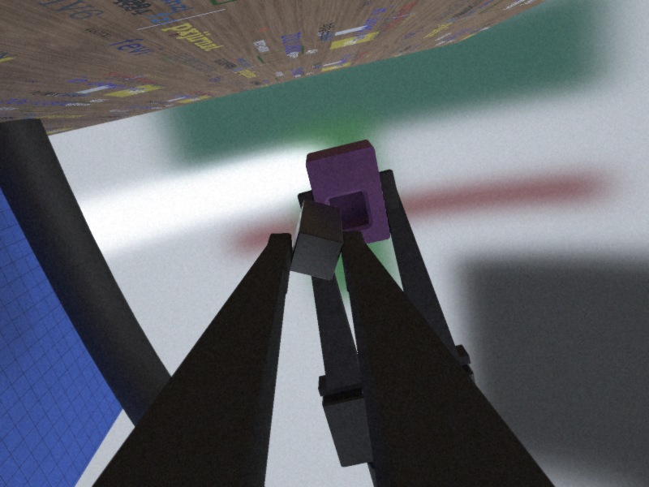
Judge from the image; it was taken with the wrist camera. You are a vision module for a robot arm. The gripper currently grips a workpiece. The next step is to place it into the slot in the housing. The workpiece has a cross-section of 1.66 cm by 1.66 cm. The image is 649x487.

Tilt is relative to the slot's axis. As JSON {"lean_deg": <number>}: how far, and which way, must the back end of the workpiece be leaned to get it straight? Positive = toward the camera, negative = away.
{"lean_deg": 1.9}

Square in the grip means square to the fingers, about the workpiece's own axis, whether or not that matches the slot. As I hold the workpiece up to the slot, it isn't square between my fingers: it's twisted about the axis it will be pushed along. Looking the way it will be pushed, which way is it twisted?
Clockwise

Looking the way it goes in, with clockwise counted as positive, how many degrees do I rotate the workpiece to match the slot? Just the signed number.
-28.6

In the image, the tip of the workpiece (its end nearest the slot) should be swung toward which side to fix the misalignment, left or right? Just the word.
left

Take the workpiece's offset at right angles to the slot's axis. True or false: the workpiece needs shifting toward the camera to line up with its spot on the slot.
False

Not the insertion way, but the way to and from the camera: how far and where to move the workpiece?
6.5 mm farther from the camera

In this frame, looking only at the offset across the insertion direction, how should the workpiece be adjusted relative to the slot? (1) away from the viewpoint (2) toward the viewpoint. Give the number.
1

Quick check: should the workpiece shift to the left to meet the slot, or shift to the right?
It should shift to the right.

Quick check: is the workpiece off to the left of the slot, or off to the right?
It's off to the left.

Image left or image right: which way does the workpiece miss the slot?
Image left
